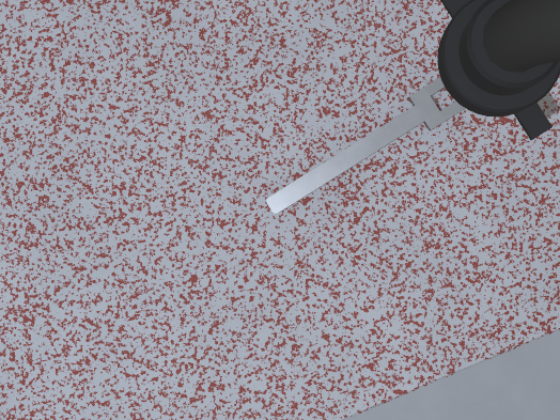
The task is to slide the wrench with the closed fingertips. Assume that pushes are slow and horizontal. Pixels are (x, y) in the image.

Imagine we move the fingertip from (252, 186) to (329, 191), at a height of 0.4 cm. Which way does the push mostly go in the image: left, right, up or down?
right

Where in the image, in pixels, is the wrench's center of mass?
(371, 144)

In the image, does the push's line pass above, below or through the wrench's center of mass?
Below it

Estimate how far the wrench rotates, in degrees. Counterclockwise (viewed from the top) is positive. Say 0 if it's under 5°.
19
